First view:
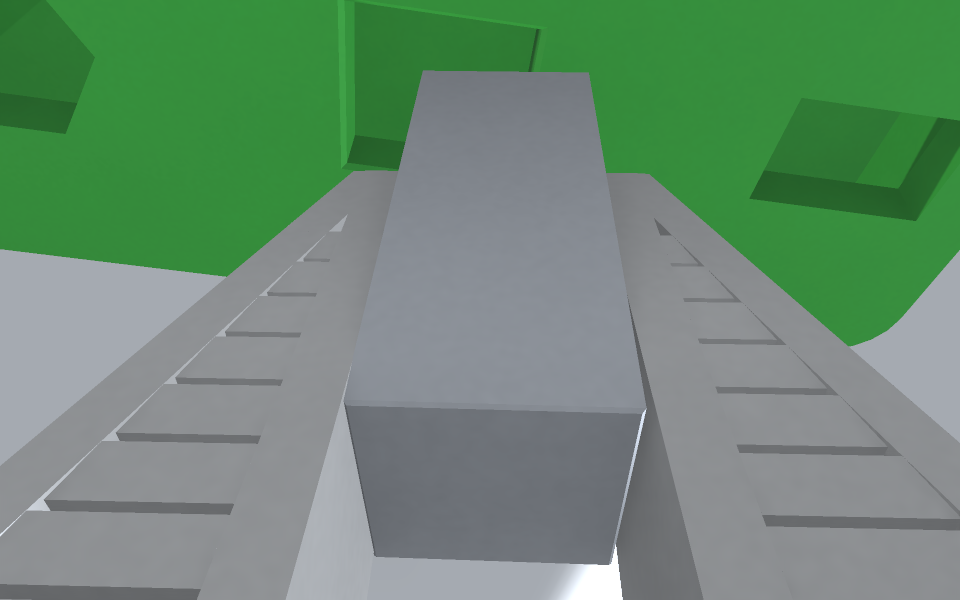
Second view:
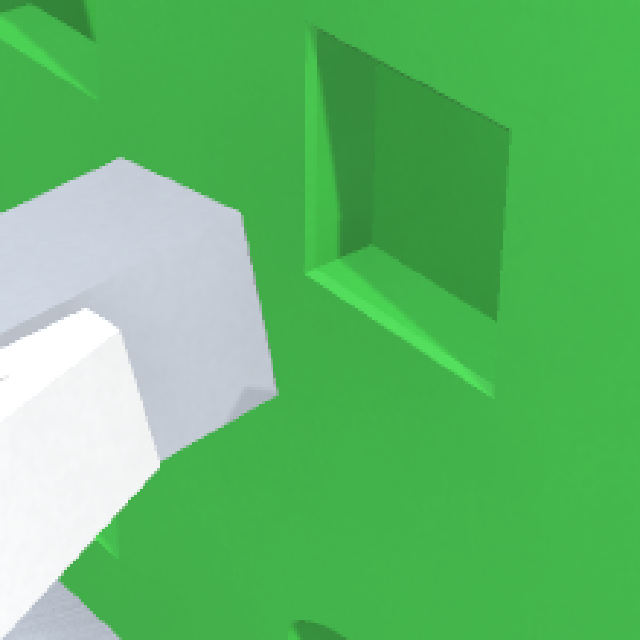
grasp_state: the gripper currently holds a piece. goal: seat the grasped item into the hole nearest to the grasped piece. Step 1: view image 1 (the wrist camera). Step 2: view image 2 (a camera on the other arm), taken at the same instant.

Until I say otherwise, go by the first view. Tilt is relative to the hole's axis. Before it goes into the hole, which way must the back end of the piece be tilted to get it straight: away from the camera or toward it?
The back end must be tilted 6° away from the camera.
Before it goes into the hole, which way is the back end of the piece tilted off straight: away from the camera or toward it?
The back end is tilted 6° toward the camera.
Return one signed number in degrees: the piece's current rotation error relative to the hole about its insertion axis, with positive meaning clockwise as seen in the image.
-8
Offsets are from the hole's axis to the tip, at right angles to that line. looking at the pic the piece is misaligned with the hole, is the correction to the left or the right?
to the left
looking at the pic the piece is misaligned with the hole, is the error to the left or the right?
to the right
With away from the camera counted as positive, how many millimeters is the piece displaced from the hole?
-4.2 mm
